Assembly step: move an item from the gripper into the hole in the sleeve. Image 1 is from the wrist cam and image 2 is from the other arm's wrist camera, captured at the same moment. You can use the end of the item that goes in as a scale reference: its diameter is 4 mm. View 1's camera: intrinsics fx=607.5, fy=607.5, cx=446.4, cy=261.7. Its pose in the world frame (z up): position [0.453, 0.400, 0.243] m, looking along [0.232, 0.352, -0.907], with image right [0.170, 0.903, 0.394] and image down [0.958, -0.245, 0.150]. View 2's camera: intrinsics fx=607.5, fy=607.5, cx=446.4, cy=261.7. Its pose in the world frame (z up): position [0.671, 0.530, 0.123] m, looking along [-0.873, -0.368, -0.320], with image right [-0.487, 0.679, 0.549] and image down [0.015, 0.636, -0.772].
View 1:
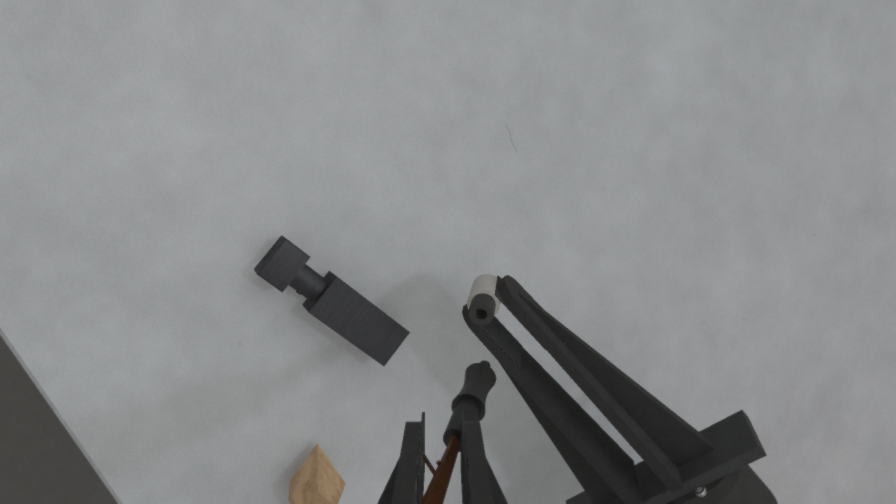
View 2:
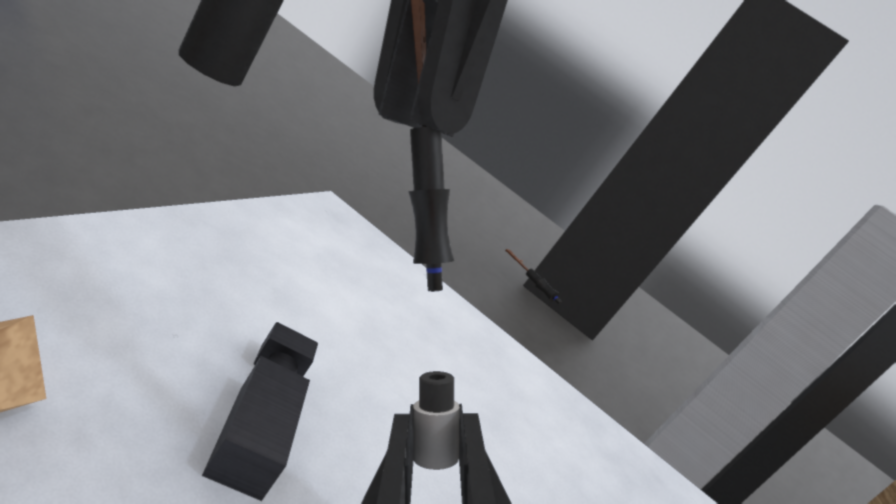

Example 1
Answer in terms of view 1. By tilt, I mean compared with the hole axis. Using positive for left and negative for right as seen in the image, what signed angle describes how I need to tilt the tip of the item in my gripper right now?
5°

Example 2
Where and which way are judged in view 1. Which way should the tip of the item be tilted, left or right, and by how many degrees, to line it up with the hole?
Left, 5 degrees

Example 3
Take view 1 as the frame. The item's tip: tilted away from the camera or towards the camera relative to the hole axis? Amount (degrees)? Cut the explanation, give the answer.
Towards, 1°

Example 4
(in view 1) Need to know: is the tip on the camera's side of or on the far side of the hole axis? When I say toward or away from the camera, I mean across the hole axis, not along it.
Far side
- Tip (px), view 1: [484, 365]
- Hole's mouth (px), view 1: [480, 314]
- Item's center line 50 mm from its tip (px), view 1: [447, 462]
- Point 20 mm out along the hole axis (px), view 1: [474, 340]
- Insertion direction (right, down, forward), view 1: [0.16, -0.37, 0.91]
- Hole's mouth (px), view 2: [436, 376]
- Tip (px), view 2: [435, 290]
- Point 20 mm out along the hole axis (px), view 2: [437, 305]
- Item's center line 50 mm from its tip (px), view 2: [423, 90]
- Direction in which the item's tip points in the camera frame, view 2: [0.06, 0.99, 0.10]
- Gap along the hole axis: 26 mm
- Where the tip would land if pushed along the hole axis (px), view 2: [434, 386]
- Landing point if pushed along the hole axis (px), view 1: [492, 329]

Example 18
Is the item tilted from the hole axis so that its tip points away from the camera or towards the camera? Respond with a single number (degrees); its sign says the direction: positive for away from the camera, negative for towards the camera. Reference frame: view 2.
-4
